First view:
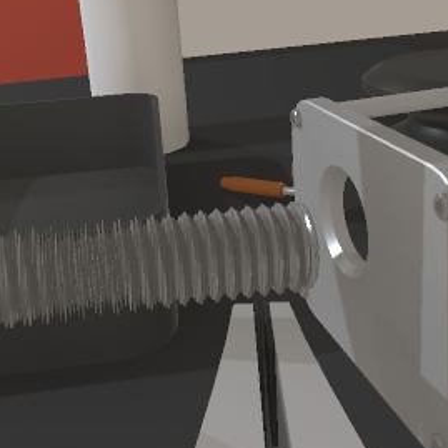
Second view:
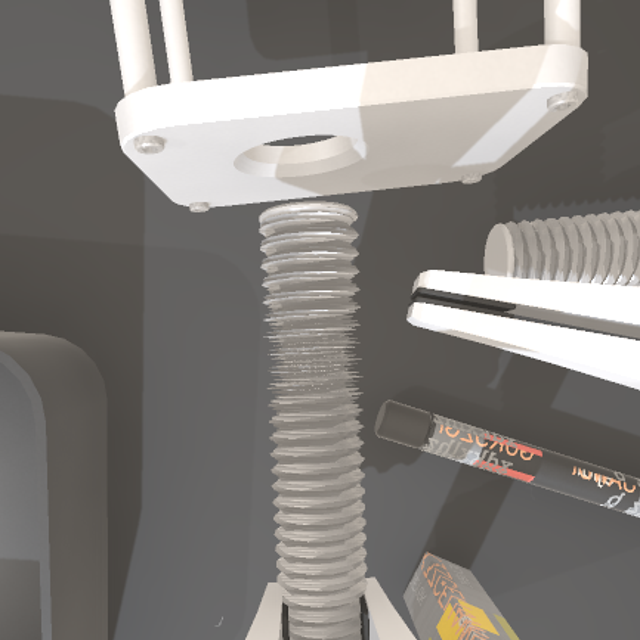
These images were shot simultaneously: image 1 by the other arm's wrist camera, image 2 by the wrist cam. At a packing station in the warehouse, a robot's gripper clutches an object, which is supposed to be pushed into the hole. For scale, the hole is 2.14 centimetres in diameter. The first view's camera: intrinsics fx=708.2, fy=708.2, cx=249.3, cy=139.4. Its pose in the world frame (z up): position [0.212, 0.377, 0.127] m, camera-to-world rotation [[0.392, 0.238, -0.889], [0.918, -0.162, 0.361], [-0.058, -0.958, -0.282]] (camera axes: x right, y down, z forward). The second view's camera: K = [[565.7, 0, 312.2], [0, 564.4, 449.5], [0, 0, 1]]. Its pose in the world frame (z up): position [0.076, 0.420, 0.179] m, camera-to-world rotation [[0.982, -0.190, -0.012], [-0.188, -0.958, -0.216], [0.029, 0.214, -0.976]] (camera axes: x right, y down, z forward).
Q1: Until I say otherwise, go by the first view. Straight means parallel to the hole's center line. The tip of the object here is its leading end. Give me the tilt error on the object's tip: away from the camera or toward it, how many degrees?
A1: Toward the camera, 2°
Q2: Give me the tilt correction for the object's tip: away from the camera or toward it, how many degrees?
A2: Away from the camera, 2°
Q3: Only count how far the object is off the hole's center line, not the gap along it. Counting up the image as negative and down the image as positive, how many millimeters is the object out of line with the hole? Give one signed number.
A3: +4 mm
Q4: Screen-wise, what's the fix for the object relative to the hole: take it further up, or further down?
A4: Take it further up on the screen.
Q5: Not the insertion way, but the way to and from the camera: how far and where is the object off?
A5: 1 mm too far from the camera
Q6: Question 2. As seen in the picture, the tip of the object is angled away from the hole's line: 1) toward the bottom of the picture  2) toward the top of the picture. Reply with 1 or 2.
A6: 1
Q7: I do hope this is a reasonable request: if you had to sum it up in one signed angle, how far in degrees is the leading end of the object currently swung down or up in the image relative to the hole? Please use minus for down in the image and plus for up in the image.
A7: -4°
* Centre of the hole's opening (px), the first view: (341, 221)
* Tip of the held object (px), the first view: (305, 245)
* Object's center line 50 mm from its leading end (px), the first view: (73, 271)
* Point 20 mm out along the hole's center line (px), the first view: (257, 237)
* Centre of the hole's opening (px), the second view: (301, 158)
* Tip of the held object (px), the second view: (307, 213)
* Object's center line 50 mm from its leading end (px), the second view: (317, 462)
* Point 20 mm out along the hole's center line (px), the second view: (312, 269)
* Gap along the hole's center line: 9 mm
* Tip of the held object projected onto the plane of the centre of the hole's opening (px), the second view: (302, 164)
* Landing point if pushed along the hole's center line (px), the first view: (342, 237)
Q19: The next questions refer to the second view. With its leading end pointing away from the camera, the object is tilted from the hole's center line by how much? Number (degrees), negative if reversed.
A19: 3
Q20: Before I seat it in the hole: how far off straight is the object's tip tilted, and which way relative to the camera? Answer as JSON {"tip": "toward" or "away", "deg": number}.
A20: {"tip": "away", "deg": 3}
